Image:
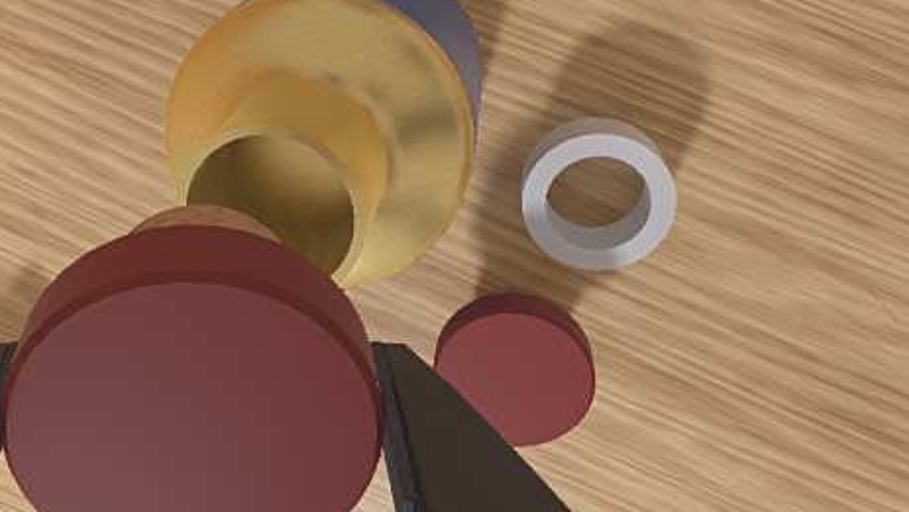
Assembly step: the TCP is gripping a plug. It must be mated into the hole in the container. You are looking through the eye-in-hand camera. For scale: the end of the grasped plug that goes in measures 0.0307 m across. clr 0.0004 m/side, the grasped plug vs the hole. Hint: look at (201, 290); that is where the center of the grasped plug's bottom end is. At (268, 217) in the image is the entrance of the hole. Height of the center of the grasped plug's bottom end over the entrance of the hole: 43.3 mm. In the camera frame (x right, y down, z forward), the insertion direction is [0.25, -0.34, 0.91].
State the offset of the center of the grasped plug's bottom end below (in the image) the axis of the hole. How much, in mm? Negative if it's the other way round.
-5.9
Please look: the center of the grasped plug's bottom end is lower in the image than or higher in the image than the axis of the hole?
higher
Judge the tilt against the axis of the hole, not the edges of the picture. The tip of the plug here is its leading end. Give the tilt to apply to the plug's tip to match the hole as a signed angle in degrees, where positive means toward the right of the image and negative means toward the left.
+15°
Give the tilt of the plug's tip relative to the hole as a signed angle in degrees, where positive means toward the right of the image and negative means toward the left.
-15°
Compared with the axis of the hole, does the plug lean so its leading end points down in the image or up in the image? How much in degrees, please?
5° up
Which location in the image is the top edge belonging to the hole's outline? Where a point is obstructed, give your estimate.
(269, 134)
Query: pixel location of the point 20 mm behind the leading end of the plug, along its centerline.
(195, 376)
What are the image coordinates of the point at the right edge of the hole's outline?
(354, 225)
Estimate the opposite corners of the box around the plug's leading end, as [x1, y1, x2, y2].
[106, 205, 296, 368]
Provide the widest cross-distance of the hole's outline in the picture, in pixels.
173
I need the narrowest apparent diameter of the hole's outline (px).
155
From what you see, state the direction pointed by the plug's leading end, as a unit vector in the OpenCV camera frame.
[0.00, -0.43, 0.90]
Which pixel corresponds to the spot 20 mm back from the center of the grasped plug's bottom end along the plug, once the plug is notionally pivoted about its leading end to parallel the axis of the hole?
(154, 360)
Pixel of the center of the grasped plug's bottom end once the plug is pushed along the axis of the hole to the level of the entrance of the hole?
(270, 187)
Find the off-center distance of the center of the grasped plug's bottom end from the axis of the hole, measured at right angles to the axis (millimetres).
5.9
